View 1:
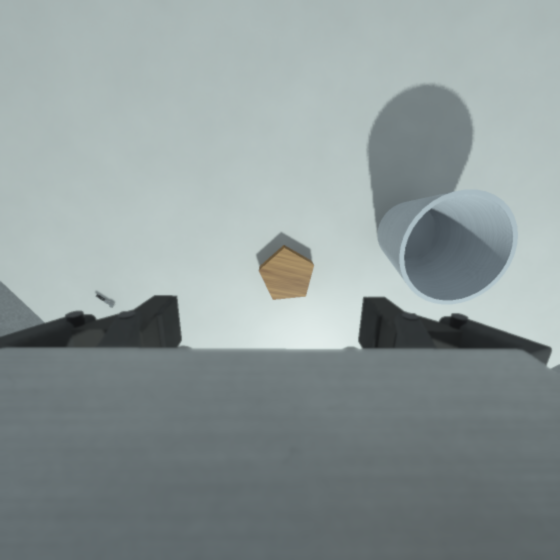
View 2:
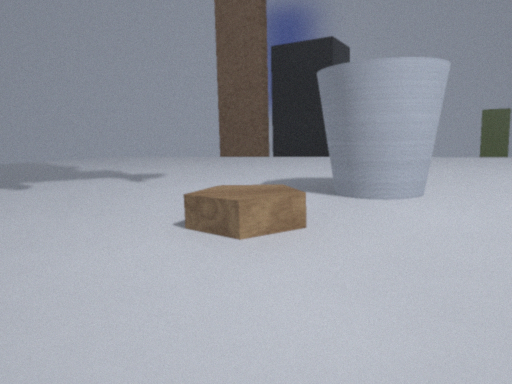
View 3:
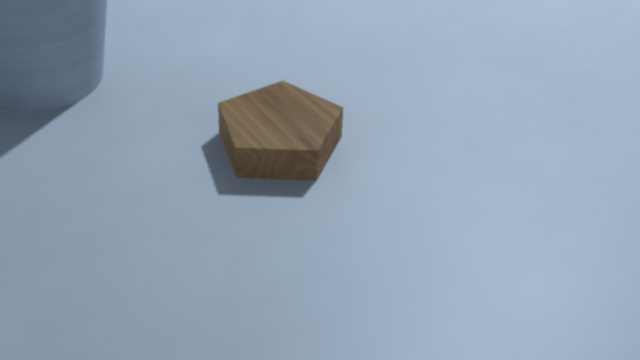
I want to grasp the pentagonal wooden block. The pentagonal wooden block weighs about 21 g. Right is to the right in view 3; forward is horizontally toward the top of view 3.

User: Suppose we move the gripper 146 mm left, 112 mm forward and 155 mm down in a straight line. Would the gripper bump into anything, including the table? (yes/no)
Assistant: yes
